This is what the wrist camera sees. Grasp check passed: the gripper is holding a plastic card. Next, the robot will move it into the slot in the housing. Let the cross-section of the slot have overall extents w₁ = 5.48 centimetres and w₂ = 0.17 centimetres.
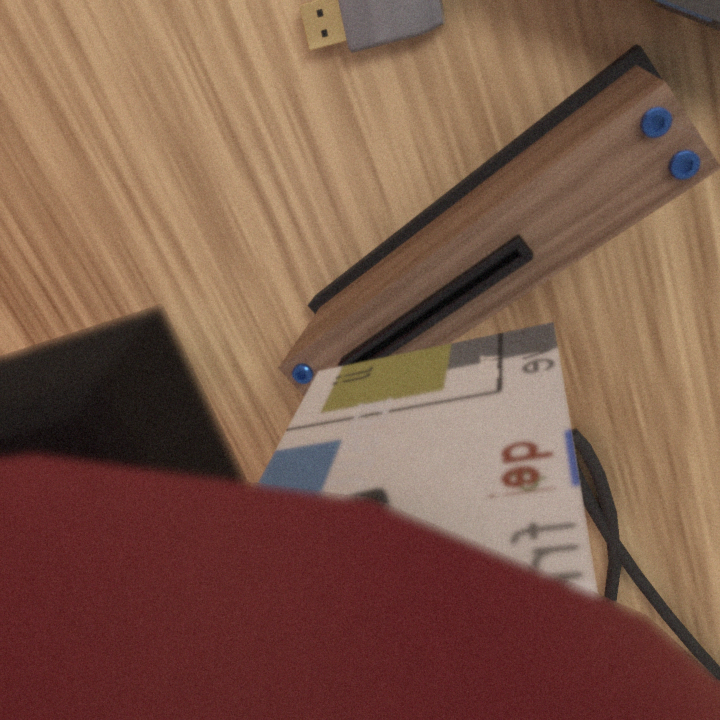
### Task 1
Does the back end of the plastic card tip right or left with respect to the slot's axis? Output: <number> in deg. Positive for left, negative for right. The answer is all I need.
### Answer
-1.3
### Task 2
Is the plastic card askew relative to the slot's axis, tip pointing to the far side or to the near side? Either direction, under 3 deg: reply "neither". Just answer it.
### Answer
neither
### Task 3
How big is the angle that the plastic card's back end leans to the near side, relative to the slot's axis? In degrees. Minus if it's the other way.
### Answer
1.7
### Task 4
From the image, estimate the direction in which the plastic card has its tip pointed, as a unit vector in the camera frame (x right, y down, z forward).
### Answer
[0.20, -0.45, 0.87]
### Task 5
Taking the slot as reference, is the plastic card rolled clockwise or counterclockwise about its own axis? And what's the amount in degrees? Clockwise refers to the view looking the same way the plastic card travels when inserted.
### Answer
clockwise, 22.7 deg
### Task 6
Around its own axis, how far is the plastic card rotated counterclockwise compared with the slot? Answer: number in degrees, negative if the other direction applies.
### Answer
-22.7
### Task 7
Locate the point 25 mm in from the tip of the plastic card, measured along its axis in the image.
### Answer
[416, 407]
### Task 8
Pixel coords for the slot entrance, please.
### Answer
[427, 316]
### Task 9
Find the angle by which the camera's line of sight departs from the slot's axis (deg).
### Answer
25.5 deg
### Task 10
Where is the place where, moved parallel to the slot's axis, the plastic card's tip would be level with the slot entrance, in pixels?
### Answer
[441, 307]
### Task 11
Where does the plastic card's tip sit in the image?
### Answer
[429, 349]
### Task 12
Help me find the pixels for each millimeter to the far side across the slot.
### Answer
3.5
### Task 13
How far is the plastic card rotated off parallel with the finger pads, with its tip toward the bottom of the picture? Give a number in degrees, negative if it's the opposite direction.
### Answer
0.8
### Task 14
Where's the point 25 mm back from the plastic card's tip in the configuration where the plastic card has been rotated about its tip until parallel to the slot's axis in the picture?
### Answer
[412, 409]
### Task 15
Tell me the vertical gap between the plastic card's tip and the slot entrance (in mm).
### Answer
23.1 mm
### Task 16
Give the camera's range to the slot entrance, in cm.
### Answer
16.7 cm
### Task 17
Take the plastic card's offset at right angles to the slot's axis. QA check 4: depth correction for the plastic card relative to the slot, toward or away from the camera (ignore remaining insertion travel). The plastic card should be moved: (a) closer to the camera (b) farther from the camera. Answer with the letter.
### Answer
b
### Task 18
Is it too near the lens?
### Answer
Yes
